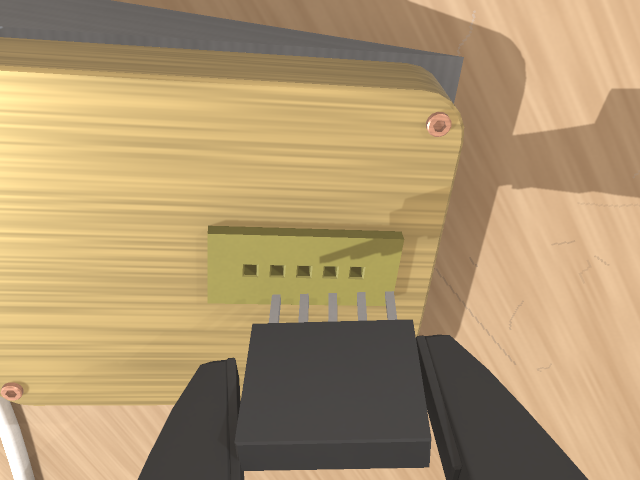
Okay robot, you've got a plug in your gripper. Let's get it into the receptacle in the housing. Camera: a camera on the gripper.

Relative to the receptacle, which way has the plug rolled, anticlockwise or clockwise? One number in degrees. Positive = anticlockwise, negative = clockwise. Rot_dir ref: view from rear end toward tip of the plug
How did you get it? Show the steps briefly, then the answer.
Across its tip, its midline runs from (272, 298) to (393, 294)
Matched to the receptacle, that would run from (272, 291) to (392, 301)
So it's rolled about 8° anticlockwise
So: +8
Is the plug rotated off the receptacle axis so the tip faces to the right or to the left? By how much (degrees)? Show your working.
Tip at (332, 296)
30 mm back along its center line: (333, 429)
If it were straight, that would be at (355, 427)
The difference has a component of 22.6 px to the left
At about 7.04 px/mm, that's 22.6 / 7.04 = 3.2 mm
Its rear end leans asin(3.2 / 30) = 6° that way, so its tip points to the right
So: 6 degrees right
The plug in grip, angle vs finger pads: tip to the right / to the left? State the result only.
right
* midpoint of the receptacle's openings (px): (304, 271)
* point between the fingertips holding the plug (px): (326, 356)
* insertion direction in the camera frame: [-0.09, -0.55, 0.83]
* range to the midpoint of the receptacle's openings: 12.5 cm
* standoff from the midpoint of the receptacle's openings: 8.2 mm
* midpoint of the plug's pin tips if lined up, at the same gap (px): (307, 298)
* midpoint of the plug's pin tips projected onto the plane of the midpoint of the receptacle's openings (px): (328, 269)
